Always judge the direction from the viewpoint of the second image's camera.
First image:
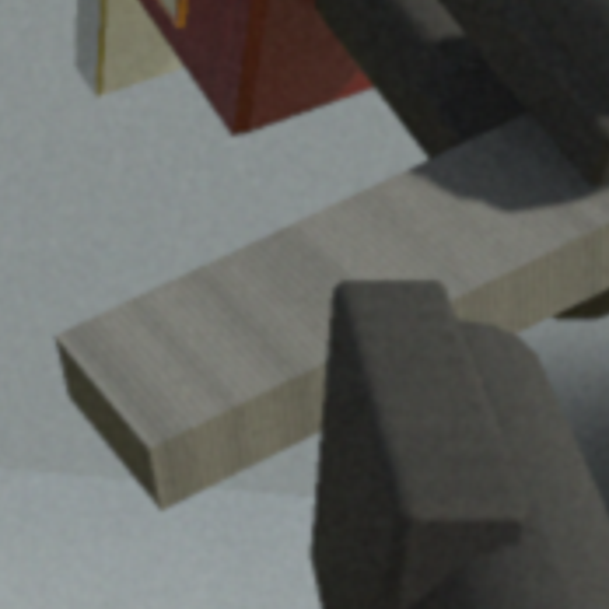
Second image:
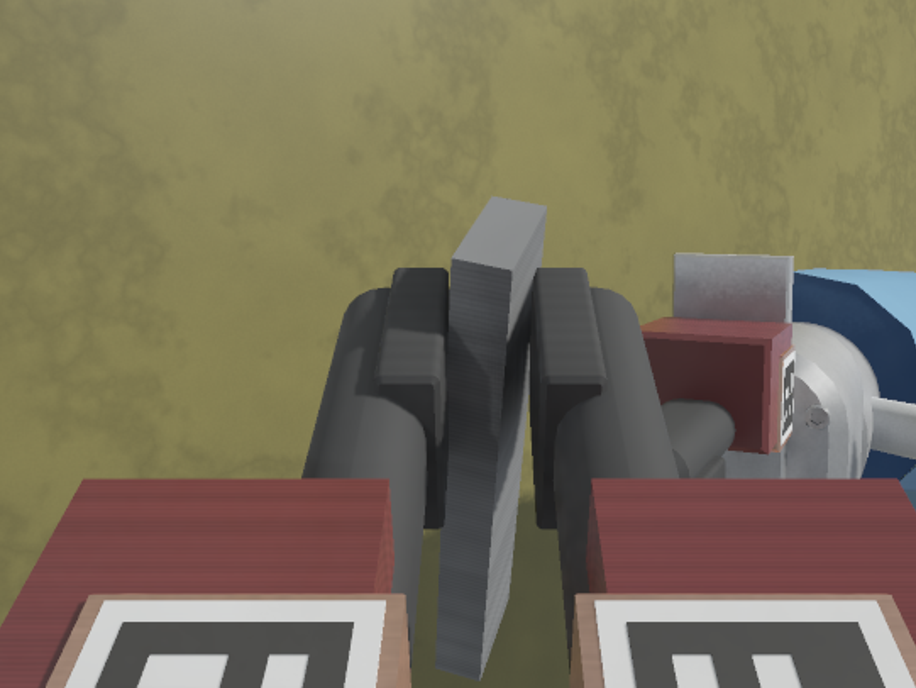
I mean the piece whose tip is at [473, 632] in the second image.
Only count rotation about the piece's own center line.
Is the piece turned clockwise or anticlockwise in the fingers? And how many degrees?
clockwise, 16°
